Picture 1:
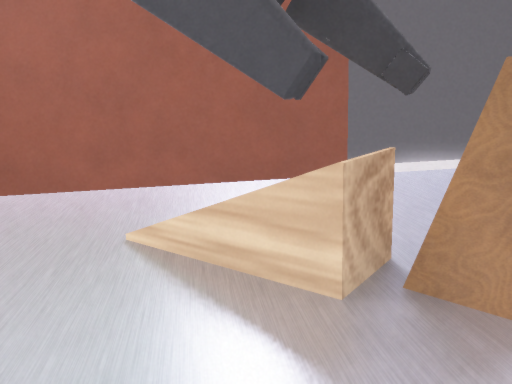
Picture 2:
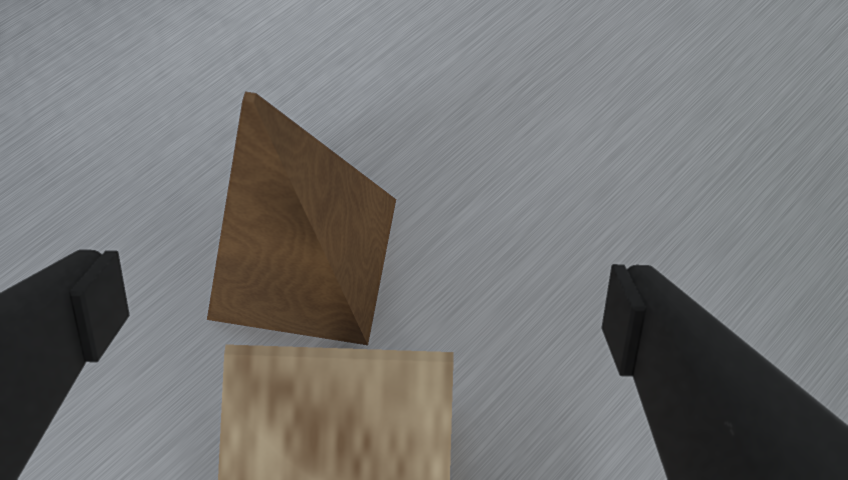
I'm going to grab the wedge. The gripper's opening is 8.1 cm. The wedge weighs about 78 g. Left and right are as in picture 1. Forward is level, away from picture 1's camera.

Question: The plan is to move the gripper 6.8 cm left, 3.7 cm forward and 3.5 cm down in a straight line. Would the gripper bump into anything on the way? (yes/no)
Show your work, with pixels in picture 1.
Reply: Path of the gripper's tip: (377, 82) to (189, 176)
Height above the table: 7.0 cm to 3.5 cm
Nothing is in the way.
Answer: no
